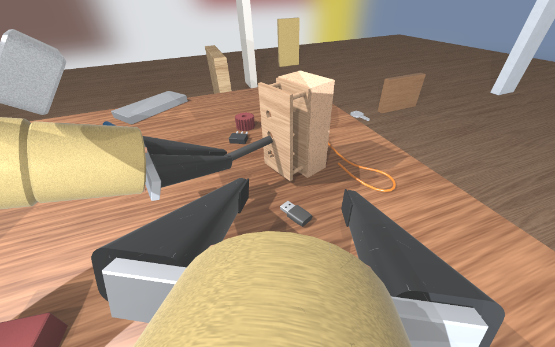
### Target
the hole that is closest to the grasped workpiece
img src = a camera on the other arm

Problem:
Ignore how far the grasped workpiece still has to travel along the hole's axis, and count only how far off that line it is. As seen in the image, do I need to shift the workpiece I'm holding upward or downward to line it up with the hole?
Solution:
upward
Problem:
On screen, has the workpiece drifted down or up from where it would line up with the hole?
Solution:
Down
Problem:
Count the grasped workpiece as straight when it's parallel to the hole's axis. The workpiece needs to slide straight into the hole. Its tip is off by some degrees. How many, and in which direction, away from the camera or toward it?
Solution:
7 degrees, toward the camera.
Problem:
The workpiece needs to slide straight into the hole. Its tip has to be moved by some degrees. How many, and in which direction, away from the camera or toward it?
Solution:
7 degrees, away from the camera.
